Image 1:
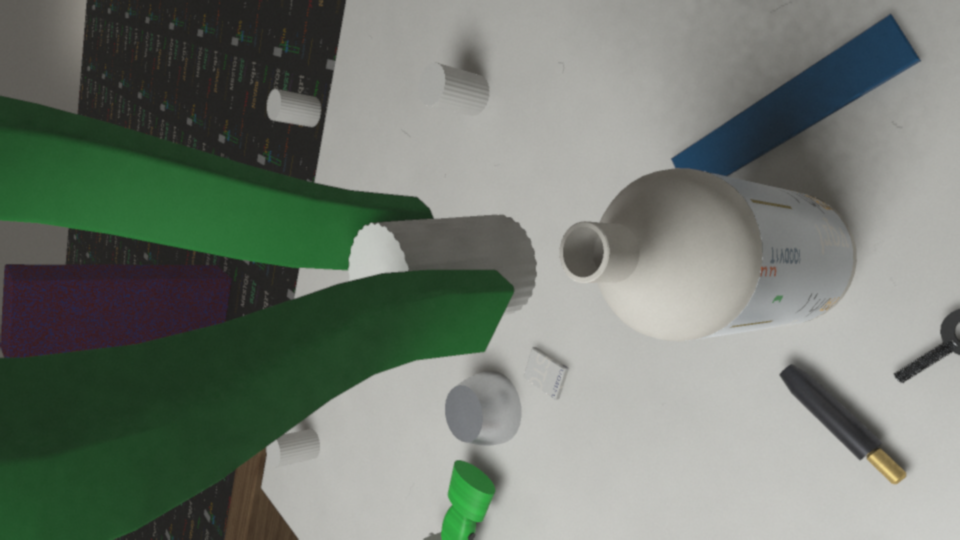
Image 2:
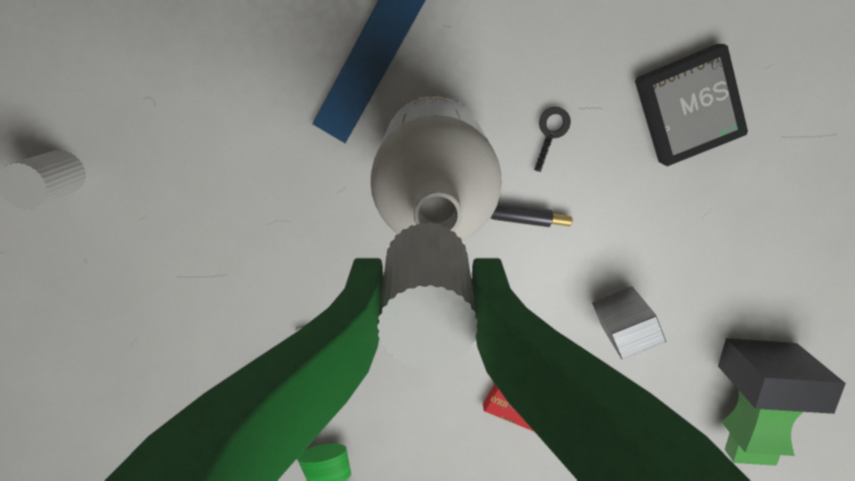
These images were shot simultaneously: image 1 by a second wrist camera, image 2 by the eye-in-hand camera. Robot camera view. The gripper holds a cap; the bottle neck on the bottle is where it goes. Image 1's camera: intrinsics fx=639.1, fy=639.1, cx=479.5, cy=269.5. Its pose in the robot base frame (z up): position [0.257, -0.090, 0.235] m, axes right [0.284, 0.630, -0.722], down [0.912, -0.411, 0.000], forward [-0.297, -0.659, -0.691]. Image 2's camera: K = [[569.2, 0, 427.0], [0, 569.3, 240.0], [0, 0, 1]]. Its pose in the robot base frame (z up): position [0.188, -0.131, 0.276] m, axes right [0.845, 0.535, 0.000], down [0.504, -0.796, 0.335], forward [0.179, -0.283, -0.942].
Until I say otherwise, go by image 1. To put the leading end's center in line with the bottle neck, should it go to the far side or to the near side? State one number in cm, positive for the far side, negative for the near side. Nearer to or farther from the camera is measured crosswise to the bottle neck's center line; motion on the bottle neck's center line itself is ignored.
-0.6
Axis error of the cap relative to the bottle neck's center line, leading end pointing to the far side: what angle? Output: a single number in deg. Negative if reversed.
-3
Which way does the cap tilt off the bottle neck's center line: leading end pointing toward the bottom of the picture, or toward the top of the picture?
up
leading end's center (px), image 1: (501, 264)
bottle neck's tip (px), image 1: (582, 252)
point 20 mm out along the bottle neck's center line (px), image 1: (524, 250)
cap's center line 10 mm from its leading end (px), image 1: (464, 269)
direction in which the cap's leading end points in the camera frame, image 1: [0.76, -0.11, 0.64]
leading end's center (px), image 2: (426, 259)
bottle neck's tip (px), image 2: (437, 215)
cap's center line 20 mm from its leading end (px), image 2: (427, 301)
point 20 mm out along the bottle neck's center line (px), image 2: (439, 238)
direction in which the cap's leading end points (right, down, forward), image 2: [-0.01, -0.45, 0.89]
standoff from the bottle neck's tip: 2.1 cm
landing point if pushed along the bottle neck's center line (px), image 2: (427, 233)
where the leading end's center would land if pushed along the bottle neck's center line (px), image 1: (563, 265)
